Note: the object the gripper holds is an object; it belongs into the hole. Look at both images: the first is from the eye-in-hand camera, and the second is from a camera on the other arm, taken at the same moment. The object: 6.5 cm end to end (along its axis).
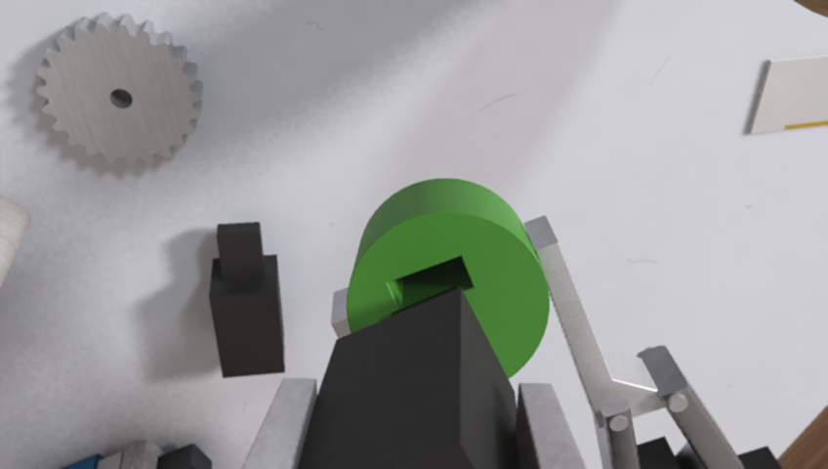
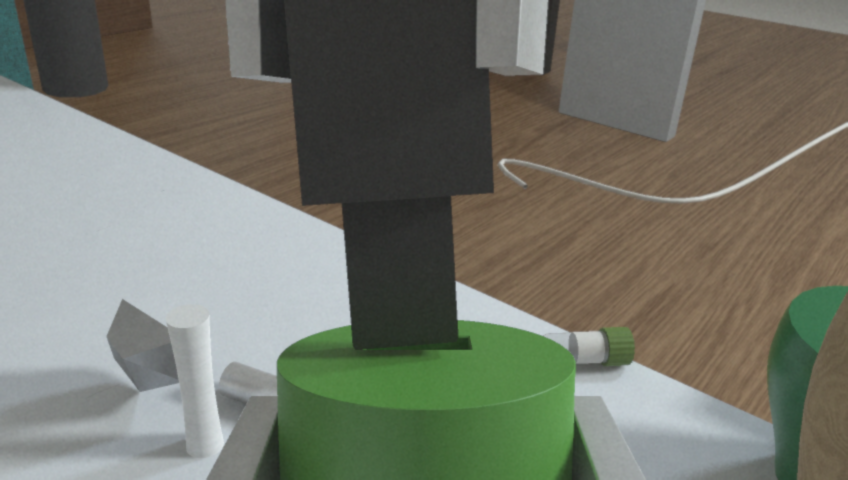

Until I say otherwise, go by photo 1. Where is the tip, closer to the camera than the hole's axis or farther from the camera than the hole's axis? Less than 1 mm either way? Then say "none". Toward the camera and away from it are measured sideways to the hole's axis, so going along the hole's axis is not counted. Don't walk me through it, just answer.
farther

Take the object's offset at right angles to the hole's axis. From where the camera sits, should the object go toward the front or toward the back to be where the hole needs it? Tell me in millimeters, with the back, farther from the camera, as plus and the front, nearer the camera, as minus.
-5.1 mm

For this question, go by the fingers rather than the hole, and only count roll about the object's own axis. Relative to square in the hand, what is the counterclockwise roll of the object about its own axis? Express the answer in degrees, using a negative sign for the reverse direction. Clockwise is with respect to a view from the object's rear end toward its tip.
+27

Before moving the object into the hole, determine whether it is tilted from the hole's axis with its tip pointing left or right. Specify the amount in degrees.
right, 3 degrees

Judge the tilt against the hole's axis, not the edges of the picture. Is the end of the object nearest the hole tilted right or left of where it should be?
right

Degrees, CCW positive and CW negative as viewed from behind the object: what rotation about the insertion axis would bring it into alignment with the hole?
-5°

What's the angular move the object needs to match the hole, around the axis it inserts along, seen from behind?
5 degrees clockwise

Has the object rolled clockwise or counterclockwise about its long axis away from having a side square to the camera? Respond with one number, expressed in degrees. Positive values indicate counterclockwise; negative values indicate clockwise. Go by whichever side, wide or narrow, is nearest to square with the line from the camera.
+31

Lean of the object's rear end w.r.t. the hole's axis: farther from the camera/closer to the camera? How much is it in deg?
farther, 2 degrees

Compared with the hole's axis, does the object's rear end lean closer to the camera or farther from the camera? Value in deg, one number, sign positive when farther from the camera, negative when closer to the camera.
+2
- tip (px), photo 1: (431, 311)
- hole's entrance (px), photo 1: (430, 285)
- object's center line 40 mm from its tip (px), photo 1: (420, 424)
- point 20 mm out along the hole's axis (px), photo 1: (431, 327)
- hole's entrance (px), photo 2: (416, 342)
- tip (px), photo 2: (404, 340)
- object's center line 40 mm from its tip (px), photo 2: (386, 64)
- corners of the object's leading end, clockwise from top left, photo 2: (356, 338), (451, 330), (456, 342), (355, 350)
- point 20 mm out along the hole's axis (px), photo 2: (416, 214)
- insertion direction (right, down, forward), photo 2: [0.00, 0.99, 0.15]
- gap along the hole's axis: 1.8 mm
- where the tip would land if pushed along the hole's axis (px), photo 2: (404, 351)
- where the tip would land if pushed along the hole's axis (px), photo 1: (431, 307)

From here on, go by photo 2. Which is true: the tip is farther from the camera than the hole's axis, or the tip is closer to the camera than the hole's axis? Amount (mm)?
closer, 4.7 mm

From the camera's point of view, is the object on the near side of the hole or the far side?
The near side.
